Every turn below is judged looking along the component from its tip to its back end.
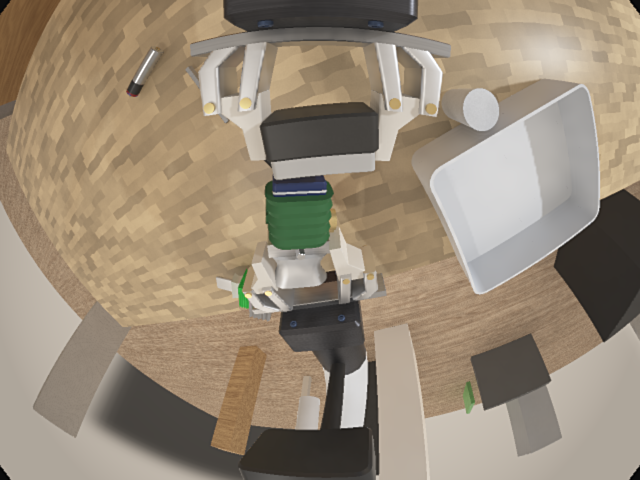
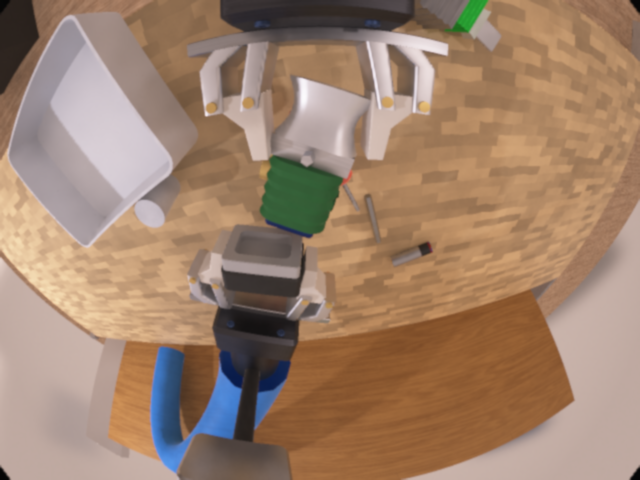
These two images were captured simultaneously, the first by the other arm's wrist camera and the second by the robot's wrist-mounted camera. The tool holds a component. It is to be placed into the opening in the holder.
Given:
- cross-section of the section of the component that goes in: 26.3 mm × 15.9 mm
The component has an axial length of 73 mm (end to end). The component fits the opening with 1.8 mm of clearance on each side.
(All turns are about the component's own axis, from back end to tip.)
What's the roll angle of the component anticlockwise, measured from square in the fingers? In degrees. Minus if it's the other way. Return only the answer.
9.7

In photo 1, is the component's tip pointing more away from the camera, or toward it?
toward
